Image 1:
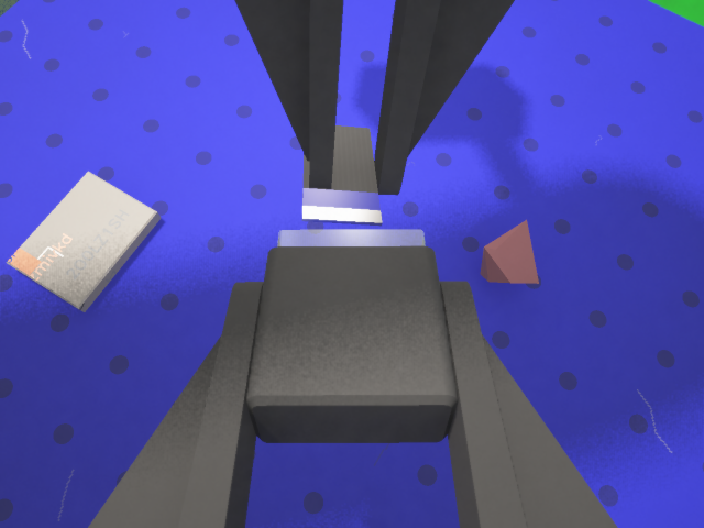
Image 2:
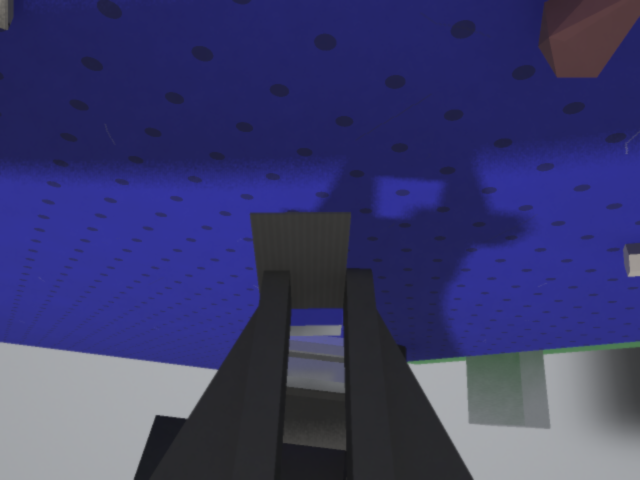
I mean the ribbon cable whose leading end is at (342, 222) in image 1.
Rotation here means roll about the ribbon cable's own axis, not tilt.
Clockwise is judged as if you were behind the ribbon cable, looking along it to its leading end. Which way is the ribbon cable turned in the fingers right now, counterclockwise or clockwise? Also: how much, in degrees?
counterclockwise, 2 degrees
